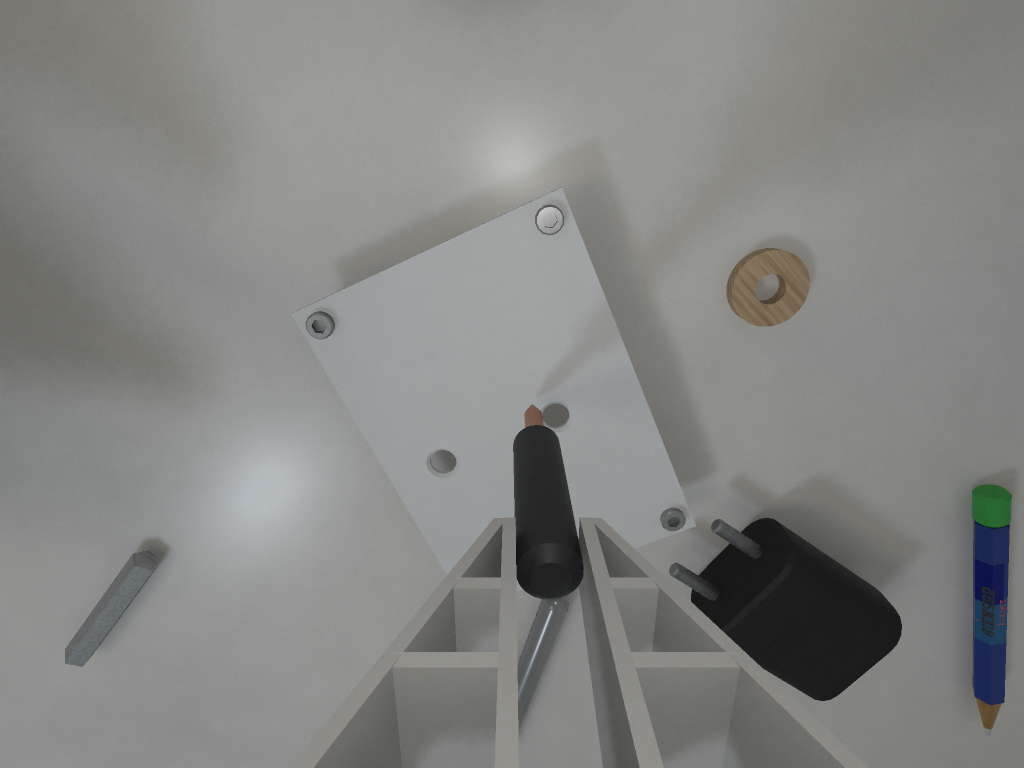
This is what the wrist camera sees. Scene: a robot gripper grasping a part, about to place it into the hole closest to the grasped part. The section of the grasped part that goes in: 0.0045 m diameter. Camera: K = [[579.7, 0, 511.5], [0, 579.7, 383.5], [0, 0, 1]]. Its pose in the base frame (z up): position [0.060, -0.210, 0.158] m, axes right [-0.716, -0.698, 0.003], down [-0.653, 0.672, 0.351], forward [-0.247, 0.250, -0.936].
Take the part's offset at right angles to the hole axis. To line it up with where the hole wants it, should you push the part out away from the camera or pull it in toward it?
Push out
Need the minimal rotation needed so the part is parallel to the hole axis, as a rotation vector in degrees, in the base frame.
[-1, 0, 0]
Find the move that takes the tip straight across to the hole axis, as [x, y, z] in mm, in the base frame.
[-7.9, -1.4, 0.0]
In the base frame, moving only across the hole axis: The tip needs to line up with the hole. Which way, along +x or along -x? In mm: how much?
7.9 mm -x
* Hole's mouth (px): (556, 417)
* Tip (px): (532, 405)
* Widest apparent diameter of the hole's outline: 27 px
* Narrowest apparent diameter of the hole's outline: 25 px
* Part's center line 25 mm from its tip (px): (536, 447)
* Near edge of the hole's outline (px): (554, 404)
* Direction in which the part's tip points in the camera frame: [-0.01, -0.34, 0.94]
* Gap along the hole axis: 2.5 mm
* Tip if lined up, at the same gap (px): (556, 421)
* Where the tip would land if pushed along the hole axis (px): (531, 401)
